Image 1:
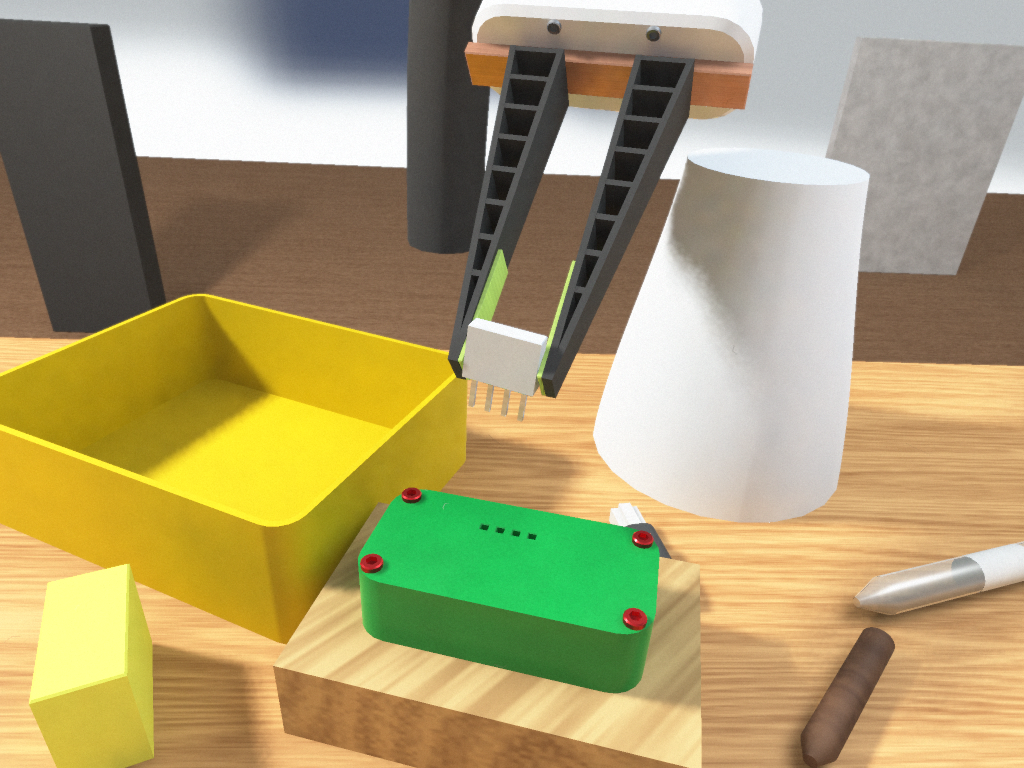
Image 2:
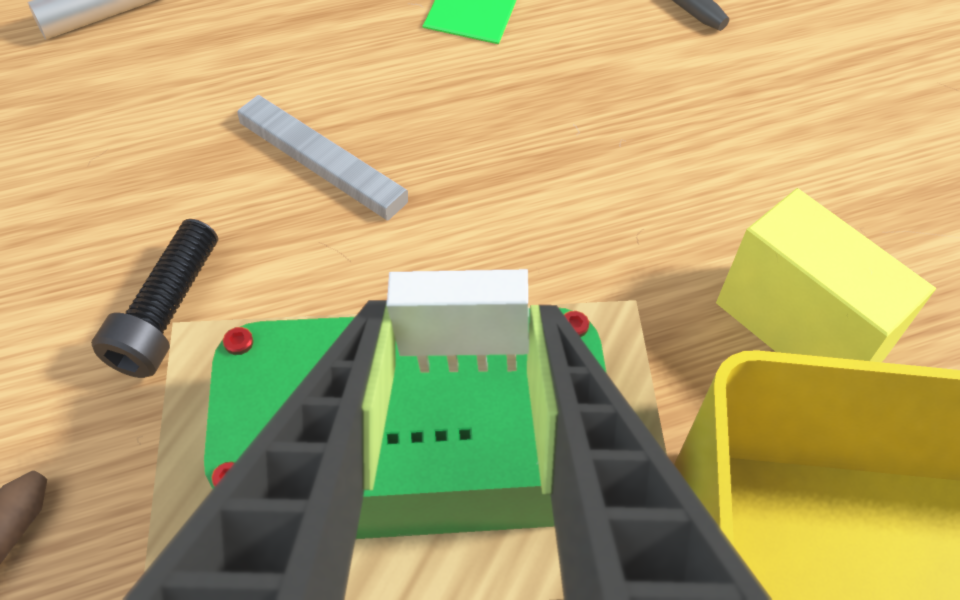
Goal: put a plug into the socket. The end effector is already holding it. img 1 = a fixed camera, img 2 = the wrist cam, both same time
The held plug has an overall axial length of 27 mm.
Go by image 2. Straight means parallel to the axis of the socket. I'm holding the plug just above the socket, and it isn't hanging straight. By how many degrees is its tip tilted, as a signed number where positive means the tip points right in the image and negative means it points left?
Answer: 5°
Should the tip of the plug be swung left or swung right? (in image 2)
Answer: It should be swung left.
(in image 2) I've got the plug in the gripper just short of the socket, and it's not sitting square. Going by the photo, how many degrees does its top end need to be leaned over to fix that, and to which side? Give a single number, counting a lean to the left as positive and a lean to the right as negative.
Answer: -5°
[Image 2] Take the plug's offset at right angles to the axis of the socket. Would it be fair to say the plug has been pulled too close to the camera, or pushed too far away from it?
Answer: pulled
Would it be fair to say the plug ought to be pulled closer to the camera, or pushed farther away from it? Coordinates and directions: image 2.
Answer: pushed
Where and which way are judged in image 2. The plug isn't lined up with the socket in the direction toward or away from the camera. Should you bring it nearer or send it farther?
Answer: Farther
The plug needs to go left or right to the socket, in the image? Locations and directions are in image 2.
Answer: Left
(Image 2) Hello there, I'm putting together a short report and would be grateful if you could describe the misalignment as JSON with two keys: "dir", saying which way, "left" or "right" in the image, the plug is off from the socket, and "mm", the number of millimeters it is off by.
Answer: {"dir": "right", "mm": 7.5}
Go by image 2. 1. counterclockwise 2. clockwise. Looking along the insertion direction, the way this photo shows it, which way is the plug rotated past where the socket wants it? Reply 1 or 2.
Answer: 2
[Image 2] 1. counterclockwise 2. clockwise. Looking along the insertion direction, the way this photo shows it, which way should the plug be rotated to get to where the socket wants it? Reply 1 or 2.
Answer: 1
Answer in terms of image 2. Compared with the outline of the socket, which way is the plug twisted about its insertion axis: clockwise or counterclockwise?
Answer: It's twisted clockwise.
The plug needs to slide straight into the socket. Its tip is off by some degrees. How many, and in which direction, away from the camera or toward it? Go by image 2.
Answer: 2 degrees, away from the camera.
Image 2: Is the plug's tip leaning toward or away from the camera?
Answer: It's leaning away from the camera.
